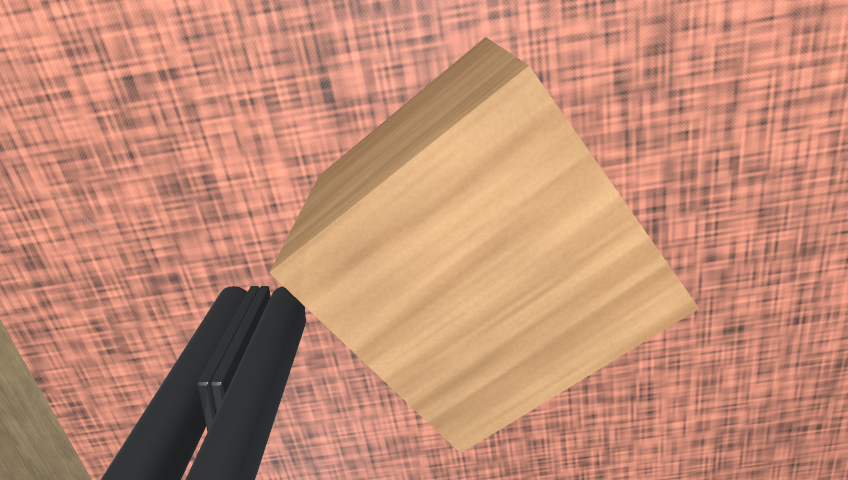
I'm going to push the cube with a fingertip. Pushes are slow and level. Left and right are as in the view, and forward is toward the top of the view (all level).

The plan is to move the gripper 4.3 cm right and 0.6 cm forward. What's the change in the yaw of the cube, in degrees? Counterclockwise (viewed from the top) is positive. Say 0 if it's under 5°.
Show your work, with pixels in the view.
The push goes from (263, 309) to (427, 288).
In the view, it goes mostly right.
The center of mass is at (474, 229). Projected to the push's height, it's at (477, 242).
The push's line passes below the center of mass.
Pushing right, below the center of mass, turns it counterclockwise.
Answer: 11
